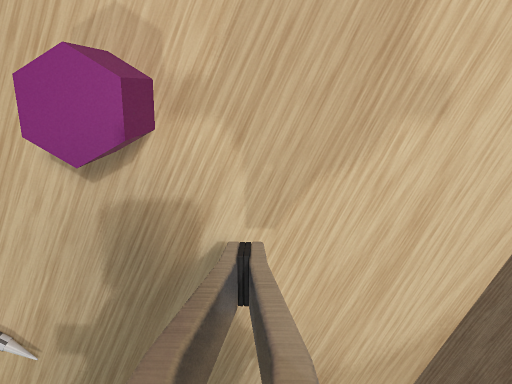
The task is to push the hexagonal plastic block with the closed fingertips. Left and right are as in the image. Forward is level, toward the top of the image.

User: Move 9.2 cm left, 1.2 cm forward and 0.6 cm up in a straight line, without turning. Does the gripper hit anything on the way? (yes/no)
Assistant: no
